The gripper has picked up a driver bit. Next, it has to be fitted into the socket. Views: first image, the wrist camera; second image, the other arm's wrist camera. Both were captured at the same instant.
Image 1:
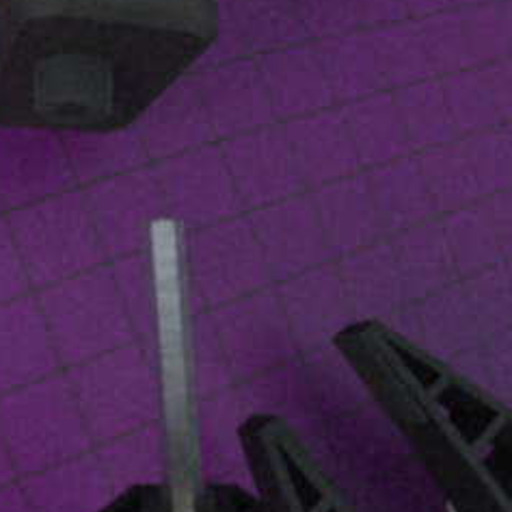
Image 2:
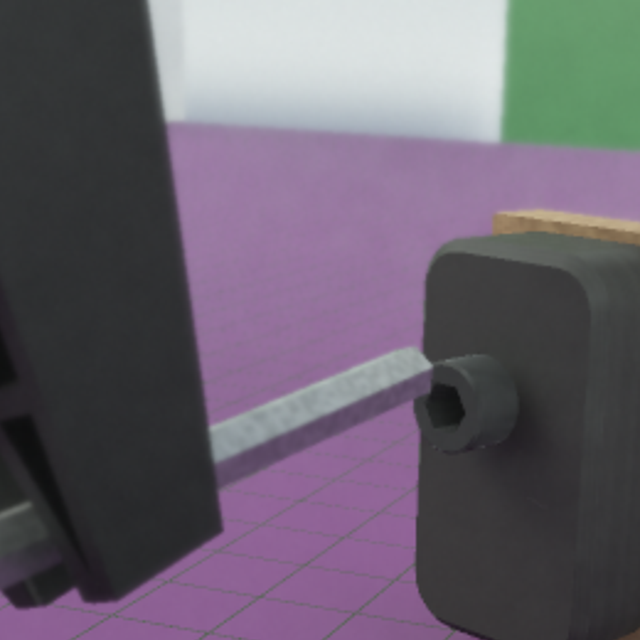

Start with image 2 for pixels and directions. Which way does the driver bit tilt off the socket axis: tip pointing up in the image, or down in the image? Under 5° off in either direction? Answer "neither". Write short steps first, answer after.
Tip at (414, 370)
30 mm back along its center line: (197, 465)
If it were straight, that would be at (165, 416)
The difference has a component of 54.1 px down in the image
At about 12.1 px/mm, that's 54.1 / 12.1 = 4.5 mm
Its tail end leans asin(4.5 / 30) = 9° that way, so its tip points up in the image
=> Up

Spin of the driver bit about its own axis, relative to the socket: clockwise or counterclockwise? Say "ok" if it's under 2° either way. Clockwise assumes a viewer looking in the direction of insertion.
Counterclockwise

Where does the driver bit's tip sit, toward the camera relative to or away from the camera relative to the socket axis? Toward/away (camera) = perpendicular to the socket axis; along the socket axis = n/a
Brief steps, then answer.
Image 2: tip at (414, 370), socket at (444, 408)
Image 1: tip at (161, 218), socket at (72, 112)
Let g be the gap along the axis, d the offset away from image 2's camera, and s the offset downward in image 2
s ≈ -4.5 mm
In image 2 it looks 2.1 mm out along the axis: 0.69 g + 0.73 d + 0.01 s = 2.1
In image 1 it looks 11.5 mm across the axis (right is positive): -0.99 d + 0.1 s = 11.5
Solving: g = 15.9 mm, d = -12.1 mm
=> Toward

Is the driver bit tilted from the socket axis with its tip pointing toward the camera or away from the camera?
Away
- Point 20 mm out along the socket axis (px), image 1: (70, 256)
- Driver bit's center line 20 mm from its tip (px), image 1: (173, 375)
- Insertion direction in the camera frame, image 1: [0.00, -1.00, 0.05]
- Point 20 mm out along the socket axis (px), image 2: (313, 436)
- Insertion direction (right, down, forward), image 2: [0.65, -0.18, 0.74]
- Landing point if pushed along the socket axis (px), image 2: (517, 351)
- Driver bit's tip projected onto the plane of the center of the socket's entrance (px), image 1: (161, 100)

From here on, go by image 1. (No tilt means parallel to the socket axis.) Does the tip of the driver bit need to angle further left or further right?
Further right

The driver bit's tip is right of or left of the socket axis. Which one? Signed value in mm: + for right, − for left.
+11.8
